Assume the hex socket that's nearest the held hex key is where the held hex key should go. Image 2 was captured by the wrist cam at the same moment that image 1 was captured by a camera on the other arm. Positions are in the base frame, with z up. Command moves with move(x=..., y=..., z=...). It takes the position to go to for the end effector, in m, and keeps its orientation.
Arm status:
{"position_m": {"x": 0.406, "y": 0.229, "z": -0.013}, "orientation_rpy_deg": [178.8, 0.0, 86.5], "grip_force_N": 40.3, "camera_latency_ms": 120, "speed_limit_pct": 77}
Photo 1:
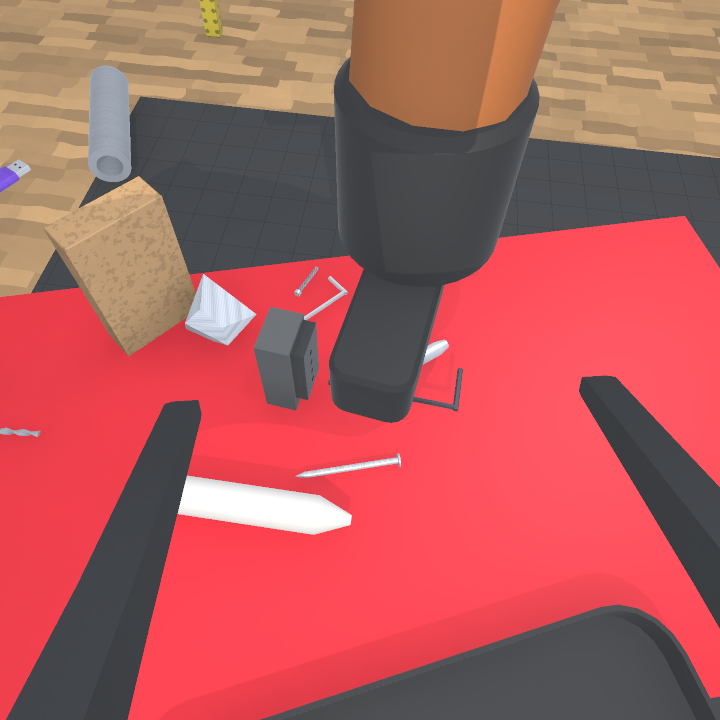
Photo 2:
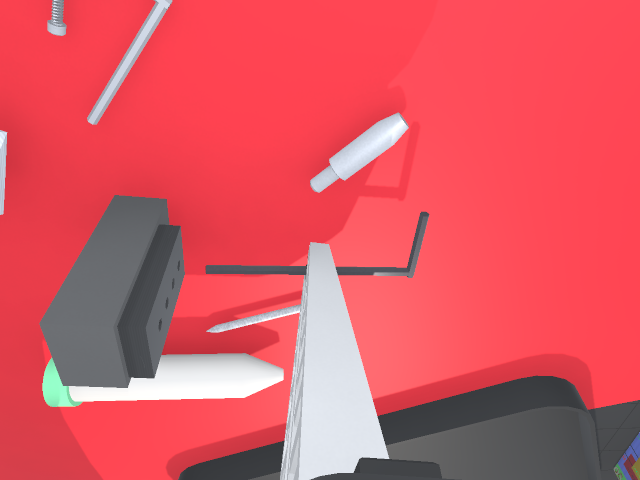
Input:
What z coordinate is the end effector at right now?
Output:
-0.013
